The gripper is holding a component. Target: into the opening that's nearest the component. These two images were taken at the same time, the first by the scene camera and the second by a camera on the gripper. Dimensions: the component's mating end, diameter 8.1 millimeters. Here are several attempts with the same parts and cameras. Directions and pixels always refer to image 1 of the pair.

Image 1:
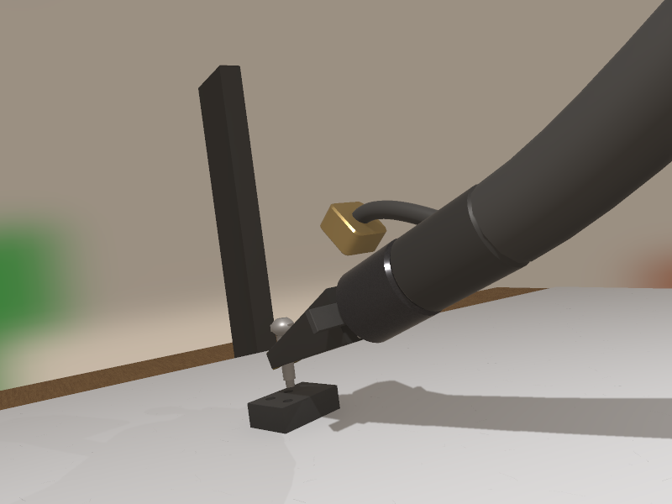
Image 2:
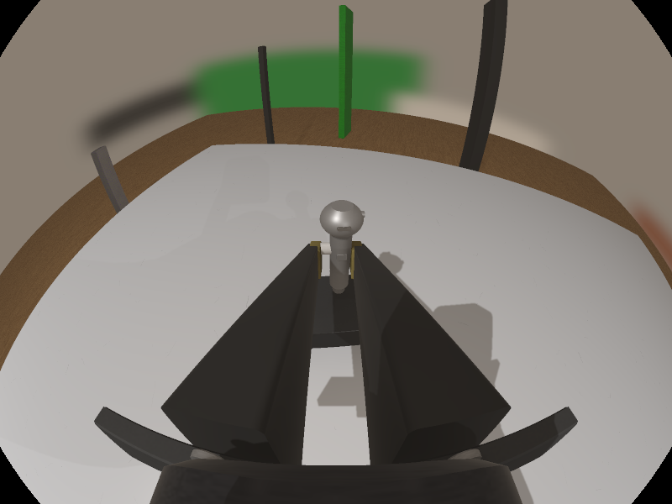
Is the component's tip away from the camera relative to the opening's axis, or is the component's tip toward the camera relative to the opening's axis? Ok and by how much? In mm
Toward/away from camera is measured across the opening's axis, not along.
toward, 4 mm

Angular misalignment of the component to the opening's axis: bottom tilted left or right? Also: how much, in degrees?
0°

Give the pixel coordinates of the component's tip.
(290,386)

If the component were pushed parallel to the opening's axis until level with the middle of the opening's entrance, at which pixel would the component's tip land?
(291,392)

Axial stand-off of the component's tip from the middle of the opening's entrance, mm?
5 mm

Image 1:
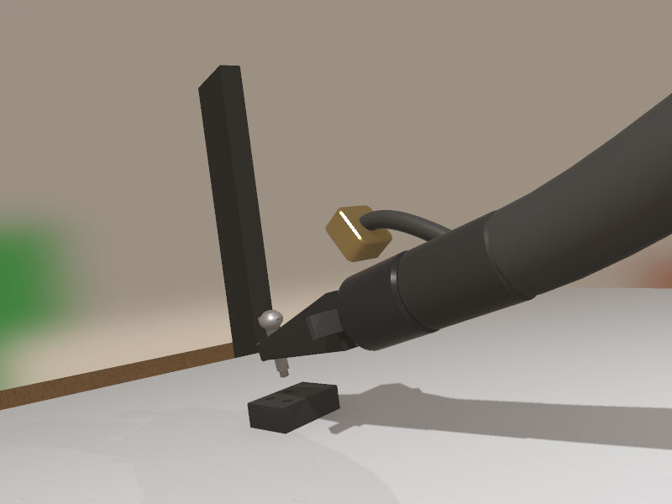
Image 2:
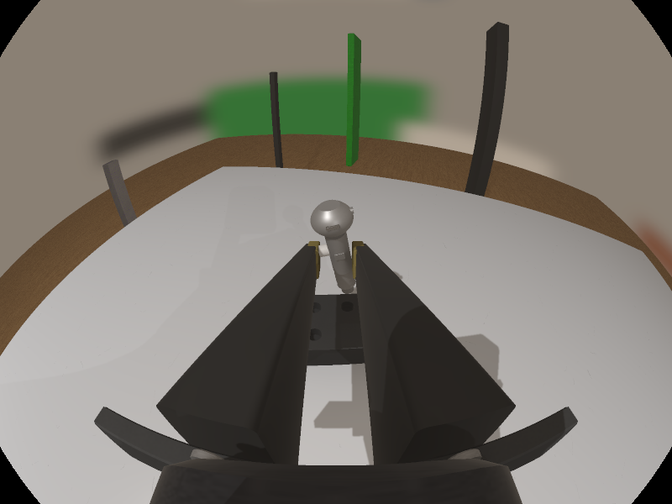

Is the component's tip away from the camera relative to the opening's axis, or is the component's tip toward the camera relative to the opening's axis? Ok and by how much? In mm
away, 2 mm

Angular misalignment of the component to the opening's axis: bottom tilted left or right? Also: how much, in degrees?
right, 6°

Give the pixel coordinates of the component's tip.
(284,375)

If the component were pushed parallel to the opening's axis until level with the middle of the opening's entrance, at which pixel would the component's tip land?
(286,391)

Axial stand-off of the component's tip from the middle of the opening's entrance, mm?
15 mm

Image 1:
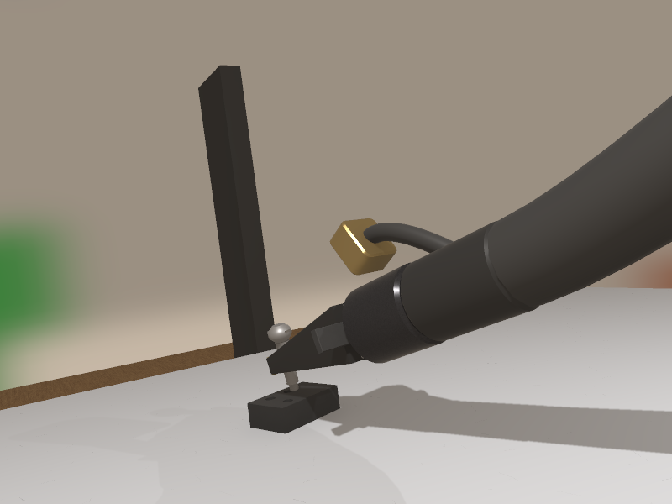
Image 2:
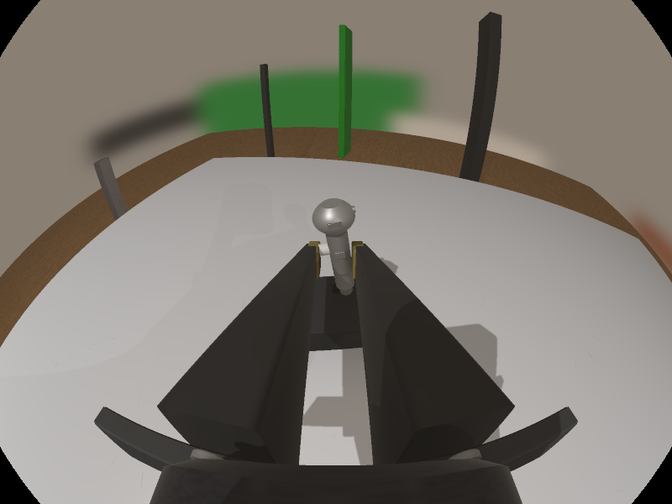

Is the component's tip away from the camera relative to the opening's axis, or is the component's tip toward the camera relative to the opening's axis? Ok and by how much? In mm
away, 1 mm

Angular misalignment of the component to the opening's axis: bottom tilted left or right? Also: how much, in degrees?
right, 7°

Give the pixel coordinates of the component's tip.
(294,389)

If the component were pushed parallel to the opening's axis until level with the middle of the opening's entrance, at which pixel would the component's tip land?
(294,390)

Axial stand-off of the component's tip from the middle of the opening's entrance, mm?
1 mm

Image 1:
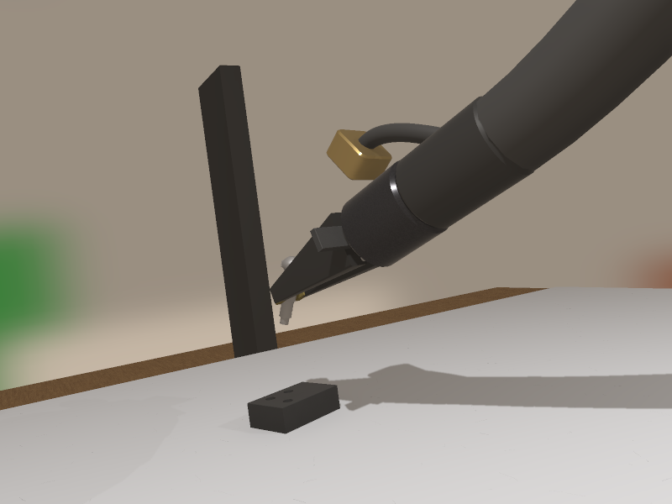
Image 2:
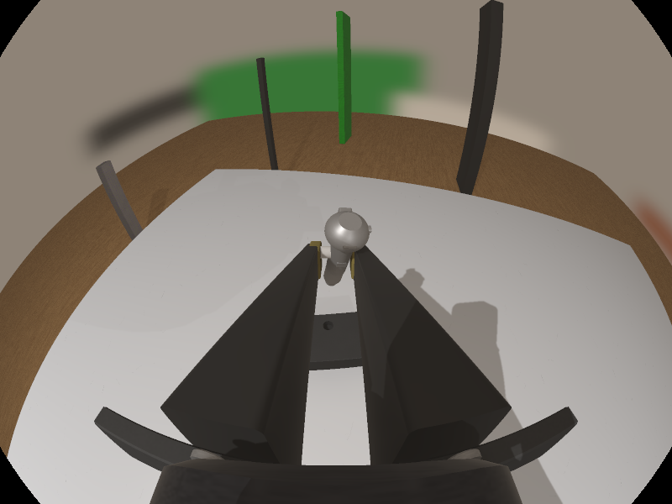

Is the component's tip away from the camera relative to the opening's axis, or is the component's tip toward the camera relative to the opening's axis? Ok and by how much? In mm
away, 3 mm

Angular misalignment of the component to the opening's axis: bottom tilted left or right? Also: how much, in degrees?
left, 17°

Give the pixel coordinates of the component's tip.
(283,323)

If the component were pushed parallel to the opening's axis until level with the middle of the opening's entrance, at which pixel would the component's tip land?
(292,390)

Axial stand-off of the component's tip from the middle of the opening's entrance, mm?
62 mm

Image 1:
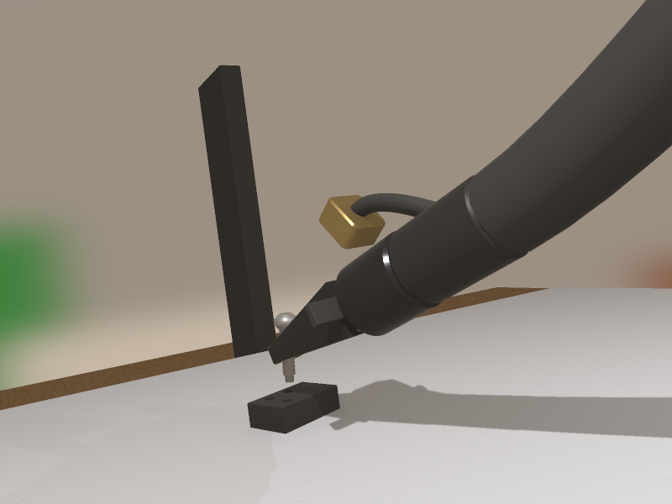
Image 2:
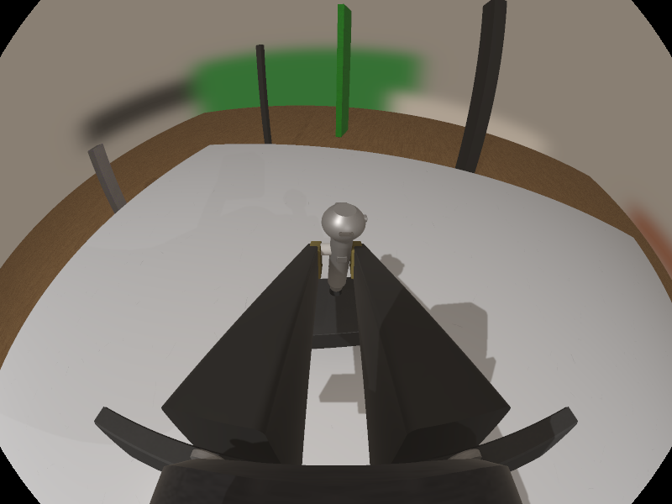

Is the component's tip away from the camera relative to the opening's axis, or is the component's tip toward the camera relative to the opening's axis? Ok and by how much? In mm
toward, 3 mm

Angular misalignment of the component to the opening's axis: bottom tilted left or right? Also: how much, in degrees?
left, 4°

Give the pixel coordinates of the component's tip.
(289,381)

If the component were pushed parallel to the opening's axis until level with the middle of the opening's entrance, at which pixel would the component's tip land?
(291,391)

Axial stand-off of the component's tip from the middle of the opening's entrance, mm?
10 mm

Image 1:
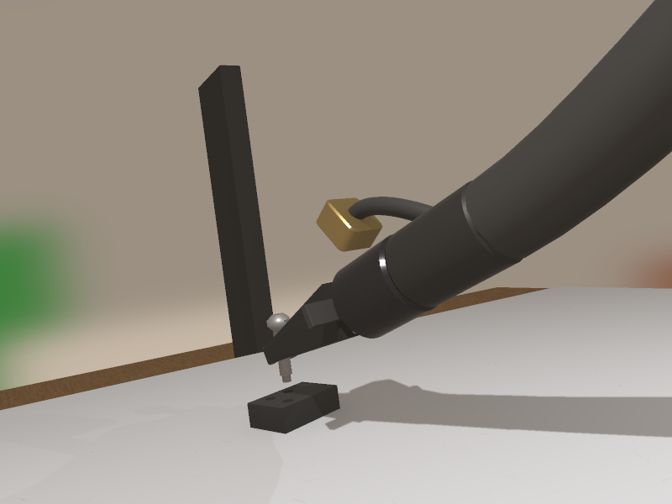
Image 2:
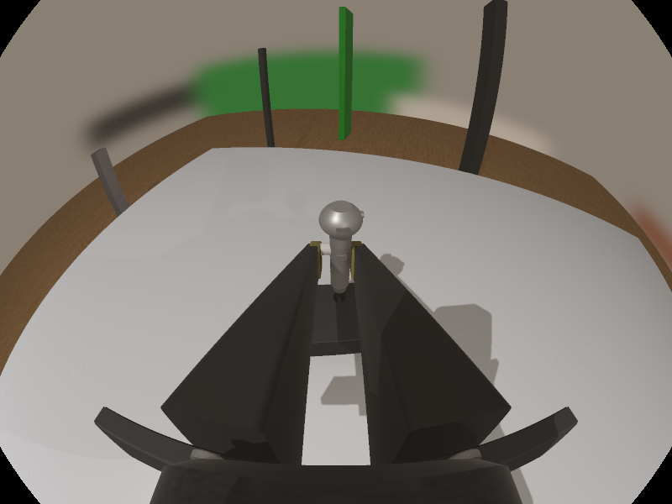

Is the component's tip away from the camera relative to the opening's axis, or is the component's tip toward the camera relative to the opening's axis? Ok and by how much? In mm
0 mm

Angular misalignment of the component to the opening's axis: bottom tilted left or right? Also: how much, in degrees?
0°

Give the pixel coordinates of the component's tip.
(287,381)

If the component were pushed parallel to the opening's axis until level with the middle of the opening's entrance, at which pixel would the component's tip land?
(288,391)

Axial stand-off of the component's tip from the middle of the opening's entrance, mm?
9 mm
